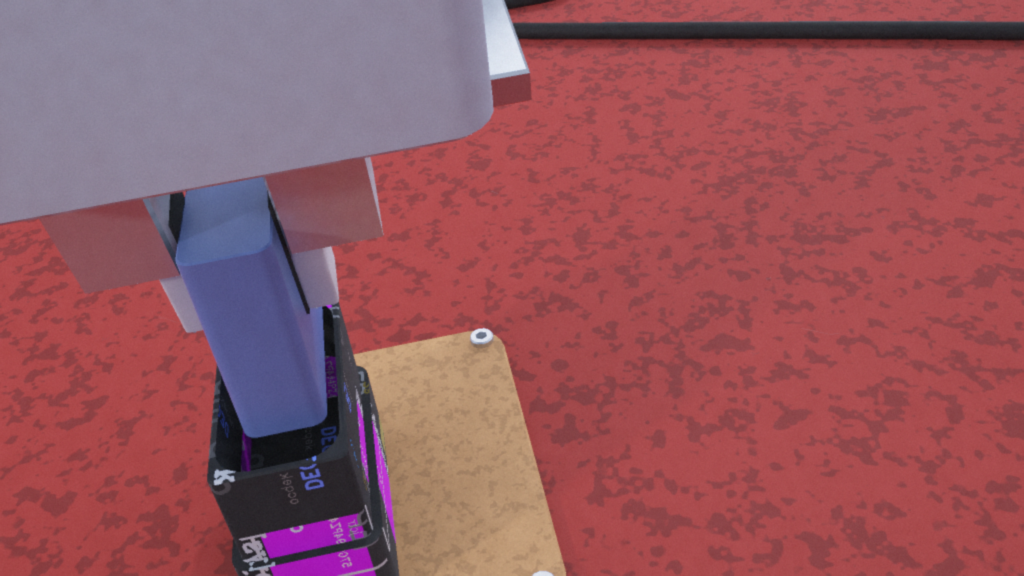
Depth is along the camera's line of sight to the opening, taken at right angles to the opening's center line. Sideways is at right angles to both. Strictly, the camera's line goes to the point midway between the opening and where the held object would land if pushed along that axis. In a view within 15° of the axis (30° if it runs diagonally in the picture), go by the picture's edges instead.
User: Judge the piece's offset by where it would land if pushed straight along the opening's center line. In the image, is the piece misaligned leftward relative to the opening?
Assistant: No

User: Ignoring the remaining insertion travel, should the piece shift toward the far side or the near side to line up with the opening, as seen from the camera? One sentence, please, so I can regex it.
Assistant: It should shift toward the near side.

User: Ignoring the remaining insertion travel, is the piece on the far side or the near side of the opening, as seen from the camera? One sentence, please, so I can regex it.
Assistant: It is on the far side.
